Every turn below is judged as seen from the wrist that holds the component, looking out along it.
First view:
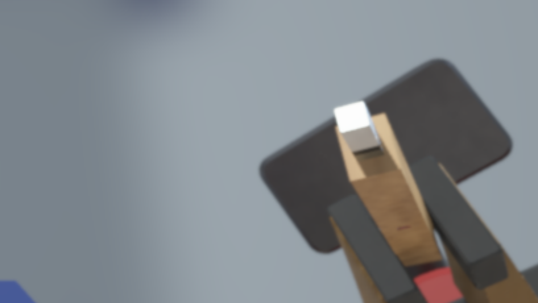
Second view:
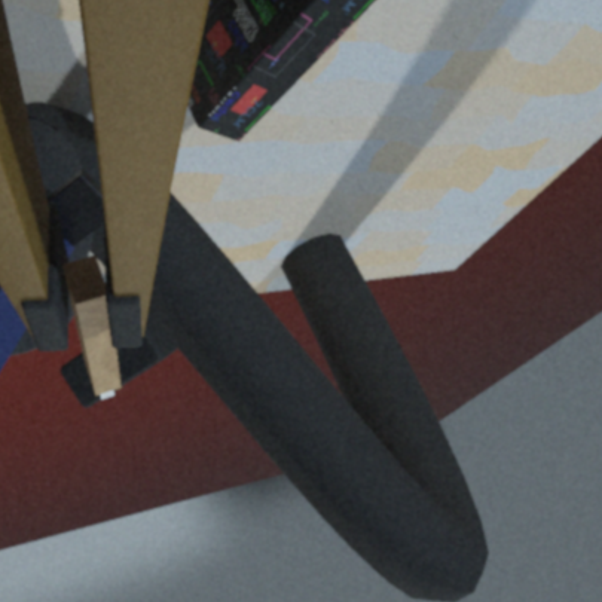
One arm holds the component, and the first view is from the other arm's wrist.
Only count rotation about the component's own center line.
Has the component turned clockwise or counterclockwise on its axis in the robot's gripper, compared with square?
counterclockwise
